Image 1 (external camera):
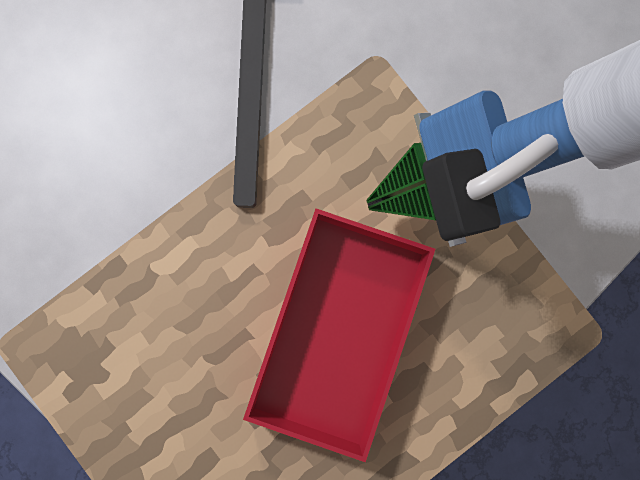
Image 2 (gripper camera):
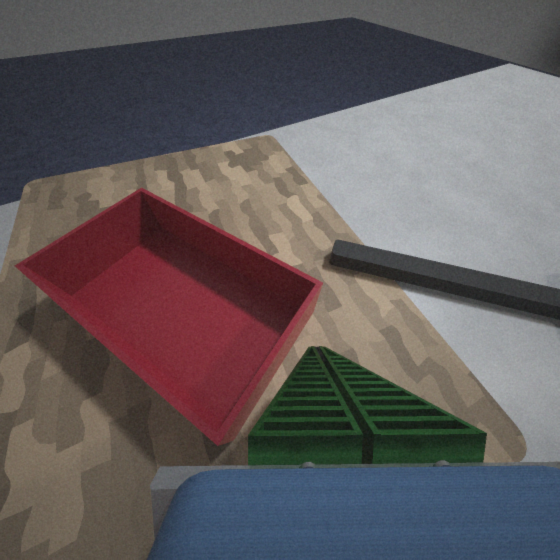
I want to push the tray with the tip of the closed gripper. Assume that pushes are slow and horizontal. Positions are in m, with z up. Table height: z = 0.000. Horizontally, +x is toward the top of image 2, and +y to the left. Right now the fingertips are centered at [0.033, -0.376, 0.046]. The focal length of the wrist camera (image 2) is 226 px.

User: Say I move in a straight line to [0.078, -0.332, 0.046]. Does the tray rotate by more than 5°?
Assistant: Yes

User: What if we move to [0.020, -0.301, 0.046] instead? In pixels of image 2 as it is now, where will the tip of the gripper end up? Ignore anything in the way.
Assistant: [189, 380]

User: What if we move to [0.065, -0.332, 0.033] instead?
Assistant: [250, 318]

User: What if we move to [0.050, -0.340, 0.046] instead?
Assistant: [258, 331]
